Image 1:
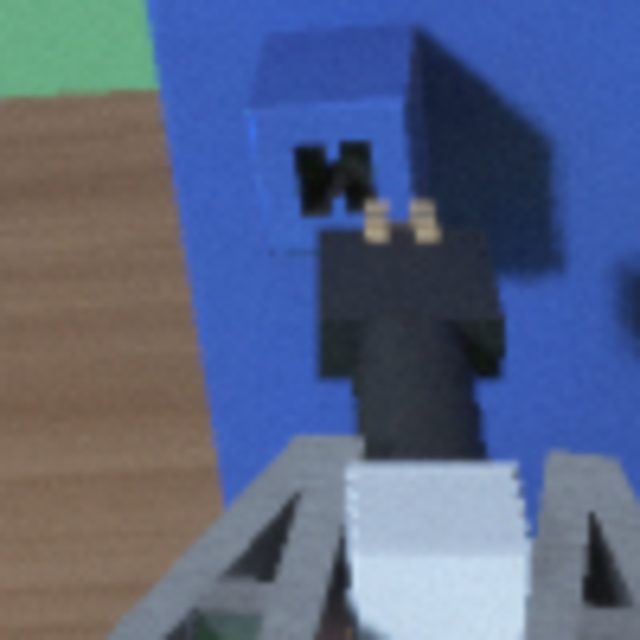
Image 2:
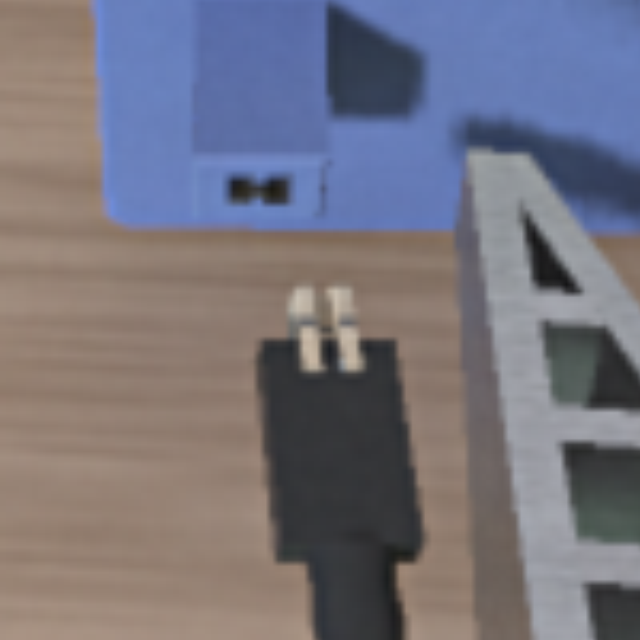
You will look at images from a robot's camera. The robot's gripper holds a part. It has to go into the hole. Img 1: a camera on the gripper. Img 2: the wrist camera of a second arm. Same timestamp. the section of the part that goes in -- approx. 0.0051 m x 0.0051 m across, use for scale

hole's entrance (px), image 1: [335, 179]
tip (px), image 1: [397, 232]
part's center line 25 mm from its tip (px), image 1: [410, 348]
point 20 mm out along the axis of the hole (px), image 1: [317, 288]
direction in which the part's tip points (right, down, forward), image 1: [-0.07, -0.41, 0.91]
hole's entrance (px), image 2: [258, 190]
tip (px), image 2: [317, 298]
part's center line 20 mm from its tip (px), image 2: [342, 497]
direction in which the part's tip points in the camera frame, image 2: [-0.06, -0.84, 0.54]
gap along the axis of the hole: 11 mm
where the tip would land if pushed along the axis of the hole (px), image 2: [316, 192]
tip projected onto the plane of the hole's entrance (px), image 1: [403, 175]
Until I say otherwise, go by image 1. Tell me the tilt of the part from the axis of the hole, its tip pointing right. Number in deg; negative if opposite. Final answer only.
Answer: -4
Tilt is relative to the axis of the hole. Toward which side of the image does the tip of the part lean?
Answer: Left
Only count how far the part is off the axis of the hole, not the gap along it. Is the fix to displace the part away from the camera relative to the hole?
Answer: Yes
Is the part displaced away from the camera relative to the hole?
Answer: No
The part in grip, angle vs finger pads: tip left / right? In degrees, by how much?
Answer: left, 8°
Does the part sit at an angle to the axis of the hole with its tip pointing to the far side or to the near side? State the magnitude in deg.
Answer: far side, 7°
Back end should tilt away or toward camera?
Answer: away
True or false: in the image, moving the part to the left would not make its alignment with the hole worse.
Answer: True
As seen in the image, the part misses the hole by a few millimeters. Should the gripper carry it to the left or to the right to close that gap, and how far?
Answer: To the left, 5 mm
